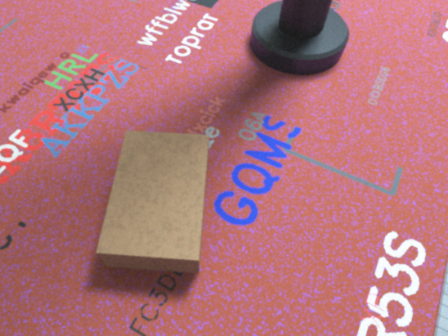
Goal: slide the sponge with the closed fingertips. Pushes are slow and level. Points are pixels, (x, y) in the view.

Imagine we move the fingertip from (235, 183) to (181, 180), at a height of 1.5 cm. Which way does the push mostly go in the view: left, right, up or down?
left

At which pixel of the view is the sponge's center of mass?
(160, 197)

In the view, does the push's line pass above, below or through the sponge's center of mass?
Above it

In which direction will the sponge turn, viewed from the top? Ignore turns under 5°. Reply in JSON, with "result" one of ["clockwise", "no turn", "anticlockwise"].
{"result": "anticlockwise"}
